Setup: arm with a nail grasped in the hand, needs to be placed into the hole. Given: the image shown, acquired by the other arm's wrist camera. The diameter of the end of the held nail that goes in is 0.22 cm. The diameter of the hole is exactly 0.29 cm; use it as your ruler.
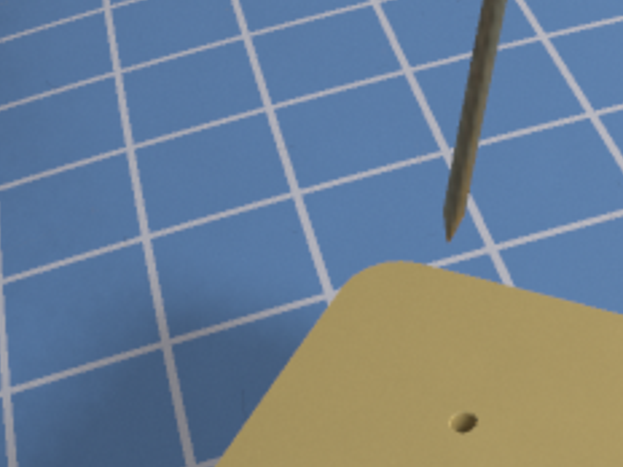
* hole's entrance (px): (463, 421)
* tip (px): (448, 242)
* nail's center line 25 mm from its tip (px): (493, 8)
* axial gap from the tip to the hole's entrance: 27.7 mm
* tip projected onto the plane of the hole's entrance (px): (476, 419)
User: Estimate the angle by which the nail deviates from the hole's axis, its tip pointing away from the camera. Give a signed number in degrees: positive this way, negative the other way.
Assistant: -13
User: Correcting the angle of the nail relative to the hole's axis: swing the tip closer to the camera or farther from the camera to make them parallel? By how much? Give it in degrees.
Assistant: farther, 13°
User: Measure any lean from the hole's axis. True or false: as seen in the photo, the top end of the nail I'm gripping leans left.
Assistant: False
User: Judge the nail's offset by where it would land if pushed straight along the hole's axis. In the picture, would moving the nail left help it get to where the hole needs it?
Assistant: Yes
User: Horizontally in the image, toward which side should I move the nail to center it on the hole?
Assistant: The left.
